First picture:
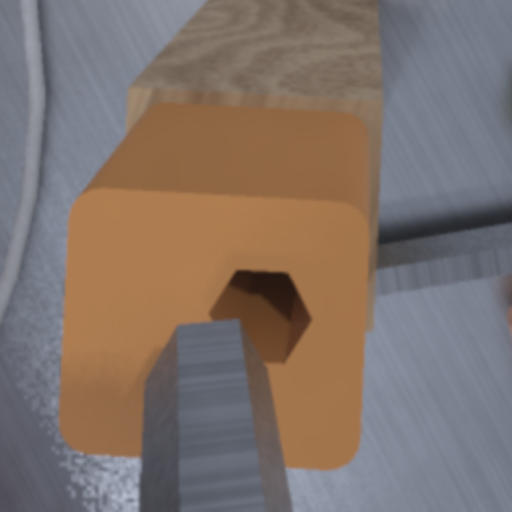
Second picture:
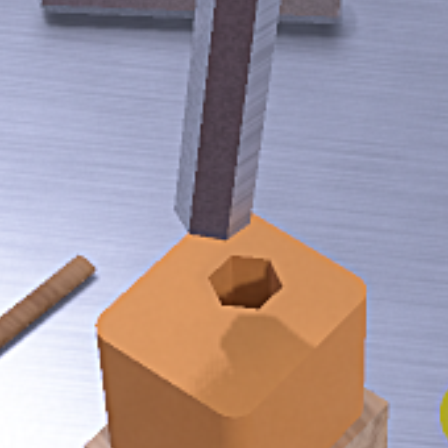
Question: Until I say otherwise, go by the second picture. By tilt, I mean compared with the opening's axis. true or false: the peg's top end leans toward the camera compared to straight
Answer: false
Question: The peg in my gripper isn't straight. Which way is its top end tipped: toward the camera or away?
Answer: Away from the camera.
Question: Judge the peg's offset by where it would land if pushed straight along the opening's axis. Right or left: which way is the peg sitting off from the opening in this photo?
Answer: left
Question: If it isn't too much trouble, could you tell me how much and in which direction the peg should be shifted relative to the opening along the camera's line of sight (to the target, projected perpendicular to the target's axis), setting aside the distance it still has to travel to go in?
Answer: 0.6 mm away from the camera
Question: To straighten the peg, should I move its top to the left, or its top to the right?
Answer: Top to the left
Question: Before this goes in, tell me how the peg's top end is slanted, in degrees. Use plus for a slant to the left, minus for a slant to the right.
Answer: -8°
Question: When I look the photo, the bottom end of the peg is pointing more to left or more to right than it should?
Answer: left
